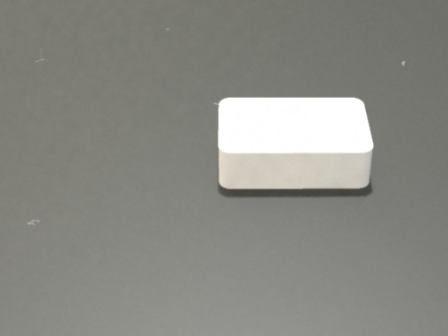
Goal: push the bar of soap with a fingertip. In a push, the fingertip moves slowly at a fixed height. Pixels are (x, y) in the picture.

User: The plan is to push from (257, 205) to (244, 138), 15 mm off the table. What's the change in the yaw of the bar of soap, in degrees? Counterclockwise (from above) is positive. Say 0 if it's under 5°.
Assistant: -28

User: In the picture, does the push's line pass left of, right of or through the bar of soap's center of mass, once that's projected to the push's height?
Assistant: Left of it

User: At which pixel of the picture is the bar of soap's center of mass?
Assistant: (292, 141)

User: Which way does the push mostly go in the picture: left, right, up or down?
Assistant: up
